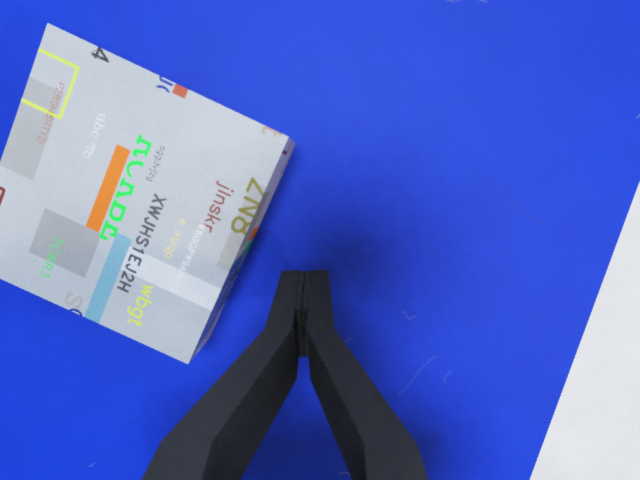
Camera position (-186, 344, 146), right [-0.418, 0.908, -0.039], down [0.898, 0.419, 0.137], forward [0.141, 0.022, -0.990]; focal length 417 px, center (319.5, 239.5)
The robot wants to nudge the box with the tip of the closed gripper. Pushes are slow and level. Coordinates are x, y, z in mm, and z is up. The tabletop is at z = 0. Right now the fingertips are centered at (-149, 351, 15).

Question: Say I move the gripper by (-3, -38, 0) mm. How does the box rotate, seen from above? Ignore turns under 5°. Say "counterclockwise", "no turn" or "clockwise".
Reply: no turn

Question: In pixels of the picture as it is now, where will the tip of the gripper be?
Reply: (202, 238)

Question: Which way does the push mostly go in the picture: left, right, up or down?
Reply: left

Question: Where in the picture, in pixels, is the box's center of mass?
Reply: (138, 200)

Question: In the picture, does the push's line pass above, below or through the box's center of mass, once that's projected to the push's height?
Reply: Through it
